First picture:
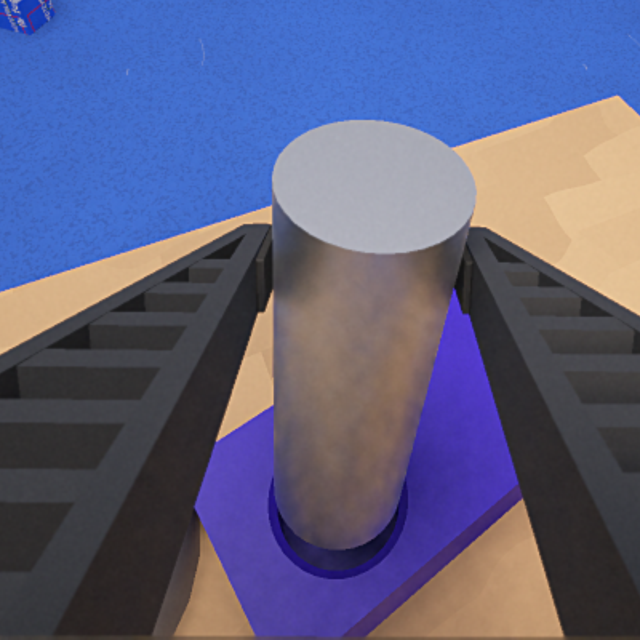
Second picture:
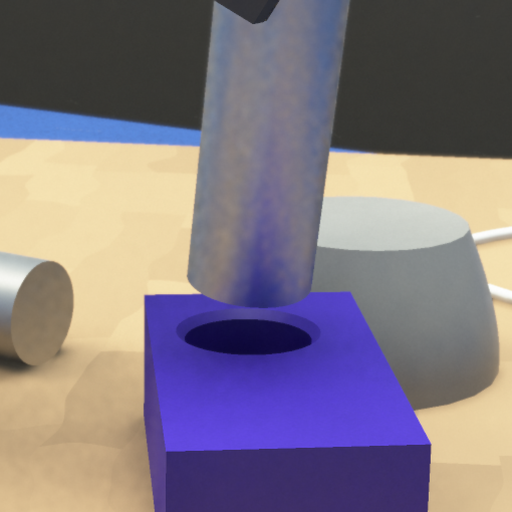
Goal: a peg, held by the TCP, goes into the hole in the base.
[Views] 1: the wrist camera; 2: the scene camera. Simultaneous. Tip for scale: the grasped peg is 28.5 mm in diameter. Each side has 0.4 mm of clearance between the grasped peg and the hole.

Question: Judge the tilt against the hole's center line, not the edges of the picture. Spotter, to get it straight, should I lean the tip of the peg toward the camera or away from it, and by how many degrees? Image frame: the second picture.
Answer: Toward the camera, 7.7°
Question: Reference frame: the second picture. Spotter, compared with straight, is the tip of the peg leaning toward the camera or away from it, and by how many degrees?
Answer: Away from the camera, 7.7°
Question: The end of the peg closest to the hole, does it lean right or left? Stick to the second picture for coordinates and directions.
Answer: It leans left.
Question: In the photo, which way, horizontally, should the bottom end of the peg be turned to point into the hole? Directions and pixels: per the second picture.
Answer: Right
